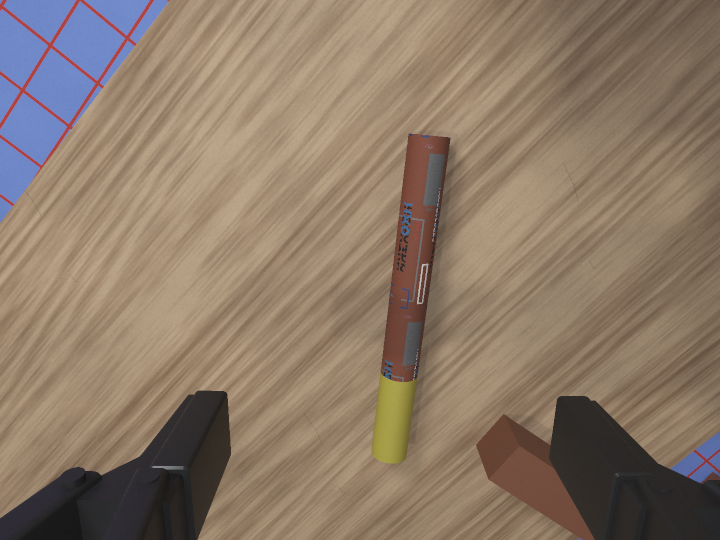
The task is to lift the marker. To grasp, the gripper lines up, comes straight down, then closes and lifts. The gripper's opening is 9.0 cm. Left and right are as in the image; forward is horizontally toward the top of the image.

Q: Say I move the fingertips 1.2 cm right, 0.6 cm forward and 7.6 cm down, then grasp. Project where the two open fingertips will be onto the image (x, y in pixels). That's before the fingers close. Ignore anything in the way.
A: [301, 309] and [514, 313]

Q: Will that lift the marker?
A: Yes

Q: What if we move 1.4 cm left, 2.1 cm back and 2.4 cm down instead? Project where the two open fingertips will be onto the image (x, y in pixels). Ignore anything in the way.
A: [210, 438] and [478, 441]

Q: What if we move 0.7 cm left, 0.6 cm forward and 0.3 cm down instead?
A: [205, 398] and [525, 402]

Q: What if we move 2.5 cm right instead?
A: [317, 424] and [639, 428]

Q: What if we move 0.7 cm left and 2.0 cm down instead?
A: [224, 388] and [508, 392]

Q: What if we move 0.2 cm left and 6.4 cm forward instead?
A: [201, 194] and [569, 200]

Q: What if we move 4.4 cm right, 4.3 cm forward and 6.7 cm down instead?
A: [379, 225] and [613, 229]
